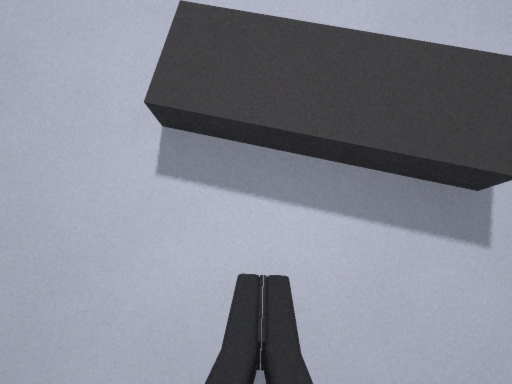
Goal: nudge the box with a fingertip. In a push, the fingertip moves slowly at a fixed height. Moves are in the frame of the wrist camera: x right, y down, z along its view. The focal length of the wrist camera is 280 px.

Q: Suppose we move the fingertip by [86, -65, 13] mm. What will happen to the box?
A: It slides, and turns counterclockwise by about 15° (seen from above).

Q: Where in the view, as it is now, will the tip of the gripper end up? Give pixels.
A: [457, 132]

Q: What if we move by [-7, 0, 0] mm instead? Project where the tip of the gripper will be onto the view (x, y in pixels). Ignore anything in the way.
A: [244, 289]

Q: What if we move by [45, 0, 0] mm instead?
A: [376, 289]

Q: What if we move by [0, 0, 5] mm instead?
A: [262, 285]

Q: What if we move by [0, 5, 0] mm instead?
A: [262, 301]
